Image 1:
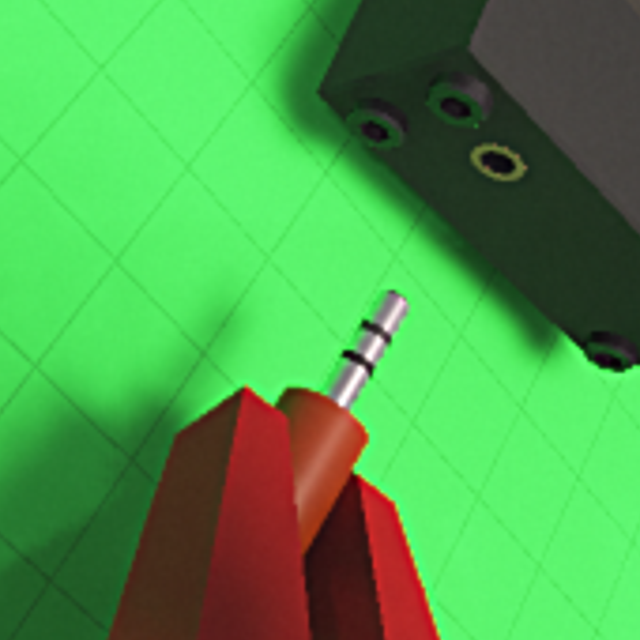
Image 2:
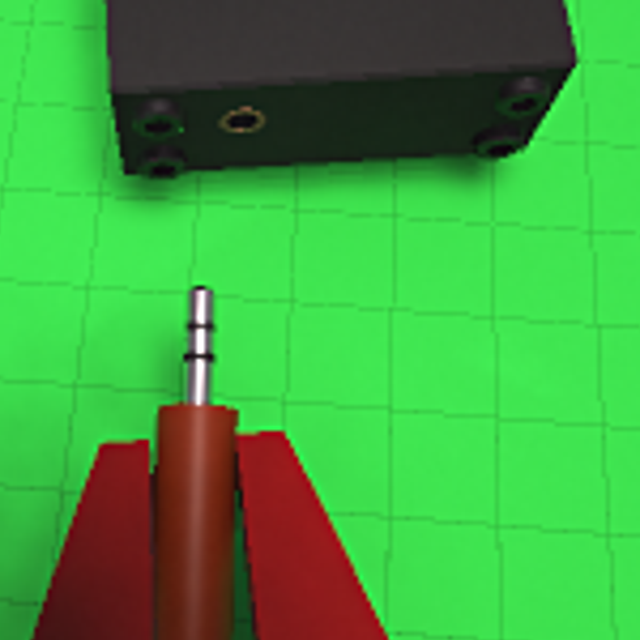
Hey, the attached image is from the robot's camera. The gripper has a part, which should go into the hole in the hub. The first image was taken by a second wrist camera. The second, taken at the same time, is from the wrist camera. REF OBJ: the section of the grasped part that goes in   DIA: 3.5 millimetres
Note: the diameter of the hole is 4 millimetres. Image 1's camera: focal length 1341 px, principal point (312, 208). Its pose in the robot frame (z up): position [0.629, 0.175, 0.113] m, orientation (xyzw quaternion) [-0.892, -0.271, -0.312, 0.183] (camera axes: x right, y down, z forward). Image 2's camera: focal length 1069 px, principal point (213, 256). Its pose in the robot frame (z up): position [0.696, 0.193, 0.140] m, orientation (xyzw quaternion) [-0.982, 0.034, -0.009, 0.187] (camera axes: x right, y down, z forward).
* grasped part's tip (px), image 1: (396, 298)
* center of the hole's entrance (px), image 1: (497, 162)
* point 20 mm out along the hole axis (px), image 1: (437, 317)
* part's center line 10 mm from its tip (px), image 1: (346, 381)
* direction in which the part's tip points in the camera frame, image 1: [0.49, -0.74, 0.47]
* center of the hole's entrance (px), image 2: (242, 121)
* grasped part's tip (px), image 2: (201, 289)
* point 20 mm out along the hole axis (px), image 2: (256, 270)
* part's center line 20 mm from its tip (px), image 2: (195, 463)
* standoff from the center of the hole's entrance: 22.4 mm
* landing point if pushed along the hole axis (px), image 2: (189, 119)
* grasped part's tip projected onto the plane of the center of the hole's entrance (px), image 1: (469, 121)
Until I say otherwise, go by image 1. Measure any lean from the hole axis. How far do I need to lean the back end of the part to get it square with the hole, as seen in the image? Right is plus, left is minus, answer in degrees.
8°
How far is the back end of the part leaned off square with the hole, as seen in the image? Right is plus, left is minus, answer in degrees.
-8°
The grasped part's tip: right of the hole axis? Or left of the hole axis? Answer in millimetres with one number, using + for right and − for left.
-4.4
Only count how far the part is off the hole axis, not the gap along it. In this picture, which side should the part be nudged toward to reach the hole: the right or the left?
It should be nudged toward the right.
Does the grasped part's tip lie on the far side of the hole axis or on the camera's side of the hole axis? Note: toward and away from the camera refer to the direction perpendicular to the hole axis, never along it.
camera's side
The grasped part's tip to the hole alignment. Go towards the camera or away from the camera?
away
